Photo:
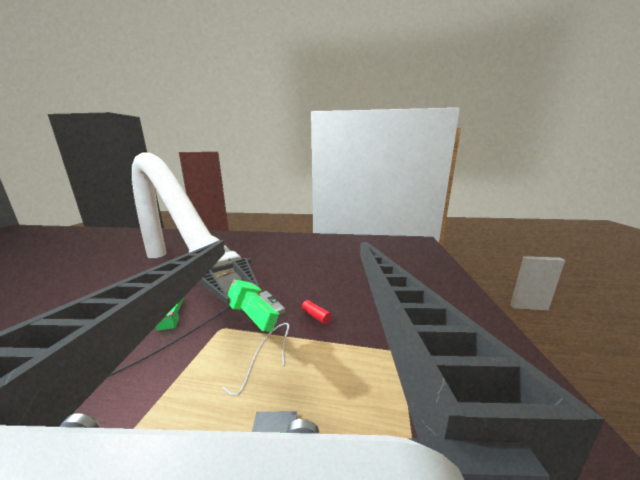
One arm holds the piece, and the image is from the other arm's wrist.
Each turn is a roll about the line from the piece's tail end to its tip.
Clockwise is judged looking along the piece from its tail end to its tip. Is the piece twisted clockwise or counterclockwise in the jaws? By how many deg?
29° counterclockwise
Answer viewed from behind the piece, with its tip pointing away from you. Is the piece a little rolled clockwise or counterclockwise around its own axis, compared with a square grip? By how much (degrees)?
29° counterclockwise
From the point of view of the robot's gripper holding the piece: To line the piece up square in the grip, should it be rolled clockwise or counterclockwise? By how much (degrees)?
29° clockwise
